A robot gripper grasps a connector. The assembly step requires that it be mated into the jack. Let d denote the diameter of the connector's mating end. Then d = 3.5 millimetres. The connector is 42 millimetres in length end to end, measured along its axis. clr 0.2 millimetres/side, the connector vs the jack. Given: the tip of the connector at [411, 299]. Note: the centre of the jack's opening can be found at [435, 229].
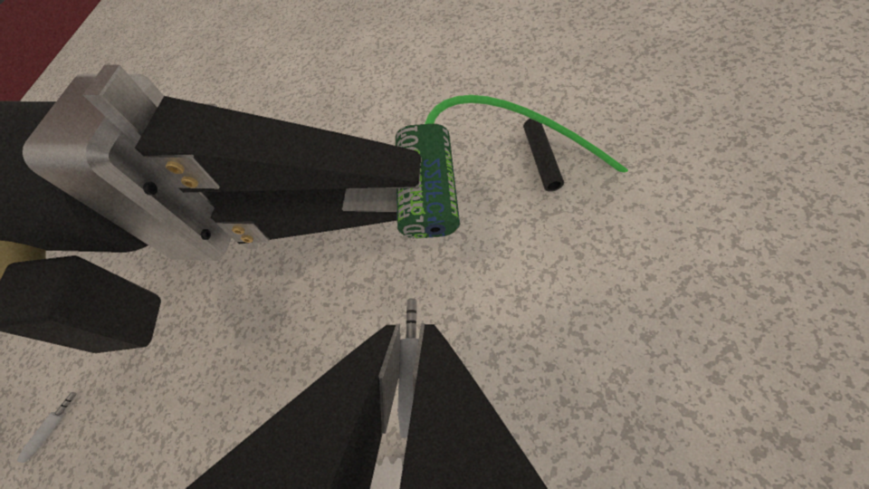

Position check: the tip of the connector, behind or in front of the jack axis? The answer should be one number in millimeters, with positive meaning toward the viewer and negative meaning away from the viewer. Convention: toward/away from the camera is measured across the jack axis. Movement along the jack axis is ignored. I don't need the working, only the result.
1.0
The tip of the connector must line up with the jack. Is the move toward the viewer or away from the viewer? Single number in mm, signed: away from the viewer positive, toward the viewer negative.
1.0
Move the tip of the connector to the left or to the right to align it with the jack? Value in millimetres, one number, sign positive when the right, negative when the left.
10.0
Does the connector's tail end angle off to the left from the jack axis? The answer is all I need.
Yes
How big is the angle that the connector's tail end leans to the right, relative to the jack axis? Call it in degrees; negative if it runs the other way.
-3.8
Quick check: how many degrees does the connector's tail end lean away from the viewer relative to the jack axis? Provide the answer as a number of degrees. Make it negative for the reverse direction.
1.6
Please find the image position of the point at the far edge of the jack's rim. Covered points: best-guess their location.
[435, 232]
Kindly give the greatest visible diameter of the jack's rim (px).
10
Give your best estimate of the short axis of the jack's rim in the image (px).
5
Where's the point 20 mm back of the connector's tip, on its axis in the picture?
[410, 359]
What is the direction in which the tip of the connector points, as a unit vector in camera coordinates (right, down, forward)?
[0.00, -0.90, 0.44]
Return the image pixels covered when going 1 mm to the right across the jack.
2.6
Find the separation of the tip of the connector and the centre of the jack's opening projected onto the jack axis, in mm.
27.8
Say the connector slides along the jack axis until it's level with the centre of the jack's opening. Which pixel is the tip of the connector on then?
[409, 229]
